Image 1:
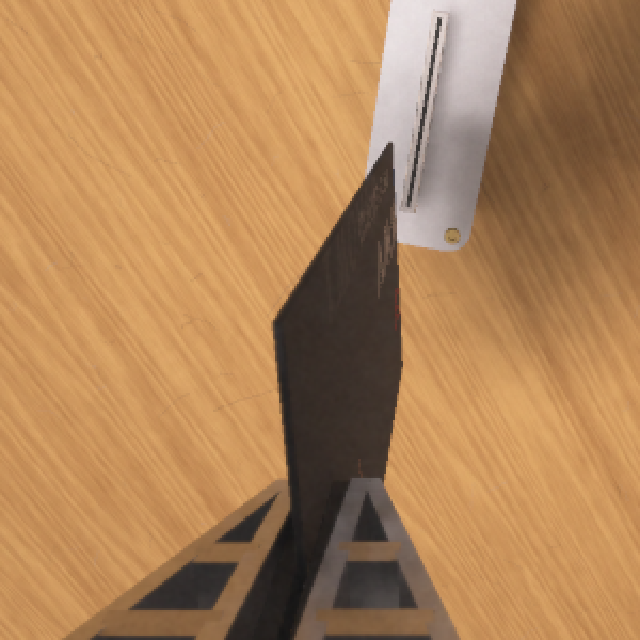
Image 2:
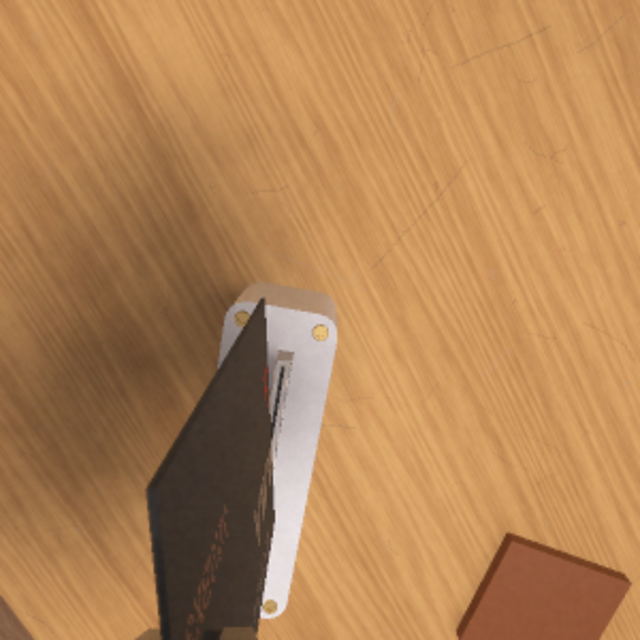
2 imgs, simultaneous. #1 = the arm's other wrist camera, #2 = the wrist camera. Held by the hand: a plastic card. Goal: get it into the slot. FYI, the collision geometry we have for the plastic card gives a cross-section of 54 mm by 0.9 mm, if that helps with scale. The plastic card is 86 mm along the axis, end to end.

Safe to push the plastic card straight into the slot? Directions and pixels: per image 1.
Not yet. Turn the plastic card 11 degrees clockwise, as seen from its rear end. Move the plastic card 4 mm right and 27 mm toward the top of the picture. Then slide it straight in.
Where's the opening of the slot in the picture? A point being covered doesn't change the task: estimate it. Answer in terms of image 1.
x=423, y=116
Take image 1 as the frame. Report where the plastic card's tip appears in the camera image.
x=396, y=258
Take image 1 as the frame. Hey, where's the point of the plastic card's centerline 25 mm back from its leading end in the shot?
x=383, y=306
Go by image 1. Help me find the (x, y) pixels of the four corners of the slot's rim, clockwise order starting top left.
x=437, y=21, x=441, y=22, x=410, y=204, x=406, y=203
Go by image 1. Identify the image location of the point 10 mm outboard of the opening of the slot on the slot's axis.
x=421, y=120
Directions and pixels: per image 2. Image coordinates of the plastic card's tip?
x=268, y=414
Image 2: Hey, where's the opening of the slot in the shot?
x=268, y=449
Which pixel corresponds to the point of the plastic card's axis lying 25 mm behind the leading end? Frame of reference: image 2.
x=255, y=462
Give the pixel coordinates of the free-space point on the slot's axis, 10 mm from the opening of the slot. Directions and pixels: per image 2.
x=265, y=464
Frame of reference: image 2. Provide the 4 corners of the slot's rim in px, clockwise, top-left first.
x=280, y=368, x=284, y=369, x=258, y=525, x=254, y=524
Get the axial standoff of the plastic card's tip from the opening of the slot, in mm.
41
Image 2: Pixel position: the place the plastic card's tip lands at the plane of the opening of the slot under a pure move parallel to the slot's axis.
x=281, y=363
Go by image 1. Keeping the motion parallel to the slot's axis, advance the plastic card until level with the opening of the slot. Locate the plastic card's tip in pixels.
x=409, y=209
